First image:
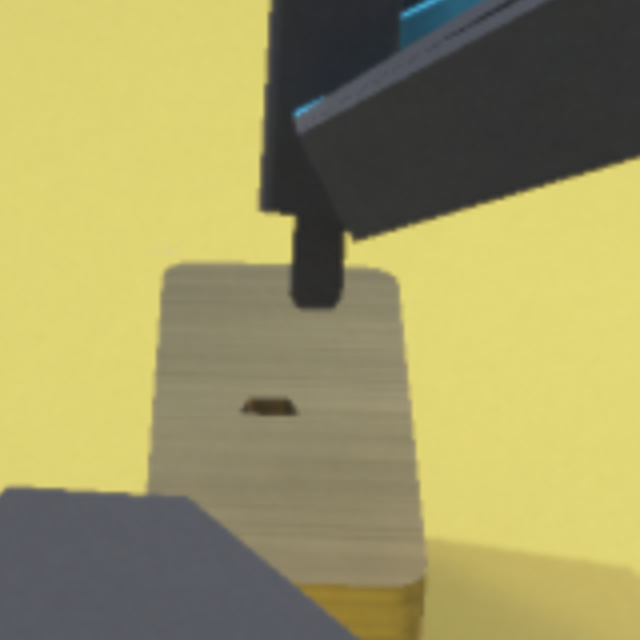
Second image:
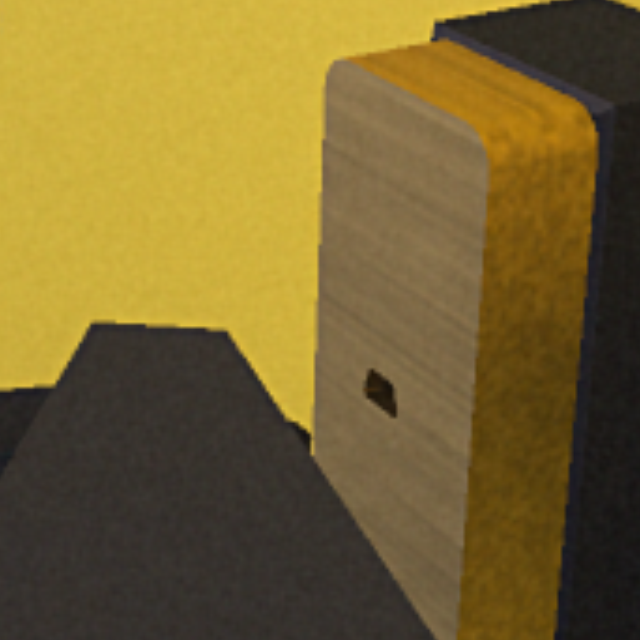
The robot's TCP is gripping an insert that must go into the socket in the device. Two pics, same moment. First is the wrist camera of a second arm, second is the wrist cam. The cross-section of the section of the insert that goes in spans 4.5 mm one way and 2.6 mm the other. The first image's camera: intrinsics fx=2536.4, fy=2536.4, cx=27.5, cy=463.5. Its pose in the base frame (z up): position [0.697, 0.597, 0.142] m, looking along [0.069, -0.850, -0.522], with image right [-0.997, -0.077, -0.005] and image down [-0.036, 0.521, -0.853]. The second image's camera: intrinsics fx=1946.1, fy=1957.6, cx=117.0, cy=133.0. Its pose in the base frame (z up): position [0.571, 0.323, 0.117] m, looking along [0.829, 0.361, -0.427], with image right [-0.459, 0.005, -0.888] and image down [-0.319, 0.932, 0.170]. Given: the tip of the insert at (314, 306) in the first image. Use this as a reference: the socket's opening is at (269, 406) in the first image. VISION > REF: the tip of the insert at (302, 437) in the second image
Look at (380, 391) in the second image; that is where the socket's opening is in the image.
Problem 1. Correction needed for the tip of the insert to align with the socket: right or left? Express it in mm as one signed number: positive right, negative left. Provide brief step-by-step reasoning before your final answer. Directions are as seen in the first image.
Tip at (314, 306), socket at (269, 406)
Gap along the axis ≈ 10.0 mm
Pushed straight in, it lands at (308, 408)
Its miss has a component of 38.6 px right
Scale that way ≈ 11.49 px/mm
Offset = 38.6 / 11.49 = 3.4 mm
Answer: -3.4
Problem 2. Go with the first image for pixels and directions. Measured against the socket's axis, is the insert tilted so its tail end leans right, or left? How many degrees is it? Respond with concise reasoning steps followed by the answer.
Tip at (314, 306)
20 mm back along its center line: (329, 75)
If it were straight, that would be at (327, 88)
The difference has a component of 1.6 px right
At about 12.29 px/mm, that's 1.6 / 12.29 = 0.1 mm
Its tail end leans asin(0.1 / 20) = 0° that way
Answer: 0°
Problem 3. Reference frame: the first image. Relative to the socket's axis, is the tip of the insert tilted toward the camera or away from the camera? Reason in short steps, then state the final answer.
Tip at (314, 306)
20 mm back along its center line: (329, 75)
If it were straight, that would be at (327, 88)
The difference has a component of 16.0 px away from the camera
At about 4.79 px/mm, that's 16.0 / 4.79 = 3.3 mm
Its tail end leans asin(3.3 / 20) = 9° that way, so its tip points toward the camera
Answer: toward
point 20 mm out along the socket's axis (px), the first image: (280, 199)
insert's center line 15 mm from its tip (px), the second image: (143, 455)
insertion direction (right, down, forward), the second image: [0.89, -0.17, 0.43]
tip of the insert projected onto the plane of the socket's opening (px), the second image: (403, 409)
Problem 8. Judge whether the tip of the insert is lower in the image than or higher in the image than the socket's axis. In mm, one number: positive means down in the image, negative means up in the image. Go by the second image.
1.9
